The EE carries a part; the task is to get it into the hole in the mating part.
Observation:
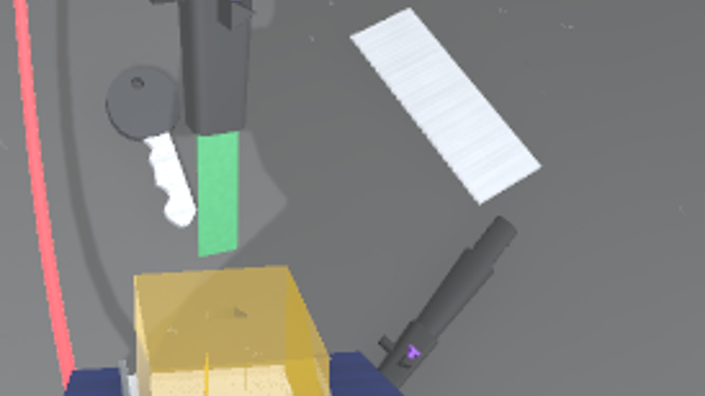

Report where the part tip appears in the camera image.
[215, 249]
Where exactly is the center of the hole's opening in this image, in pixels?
[224, 313]
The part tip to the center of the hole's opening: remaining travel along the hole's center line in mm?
10.4 mm
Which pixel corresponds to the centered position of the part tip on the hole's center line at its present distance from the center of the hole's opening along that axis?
[224, 230]
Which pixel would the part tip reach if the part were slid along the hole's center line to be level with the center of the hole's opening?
[215, 334]
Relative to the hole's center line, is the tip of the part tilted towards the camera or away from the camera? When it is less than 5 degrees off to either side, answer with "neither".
neither
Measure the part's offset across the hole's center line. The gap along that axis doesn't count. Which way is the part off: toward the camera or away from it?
Toward the camera, 3.6 mm.
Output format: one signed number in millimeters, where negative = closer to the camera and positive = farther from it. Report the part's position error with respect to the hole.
-3.6
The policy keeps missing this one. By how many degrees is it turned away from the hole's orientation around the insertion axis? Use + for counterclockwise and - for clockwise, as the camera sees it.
12.8°
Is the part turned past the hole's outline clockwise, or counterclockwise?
counterclockwise
